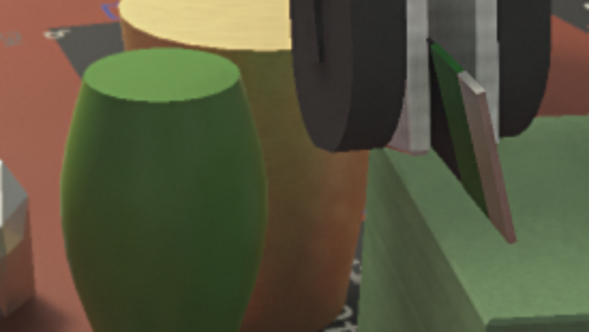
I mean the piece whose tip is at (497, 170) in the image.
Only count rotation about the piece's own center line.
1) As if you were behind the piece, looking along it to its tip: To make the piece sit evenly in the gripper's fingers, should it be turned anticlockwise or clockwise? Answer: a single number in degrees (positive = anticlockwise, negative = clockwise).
18
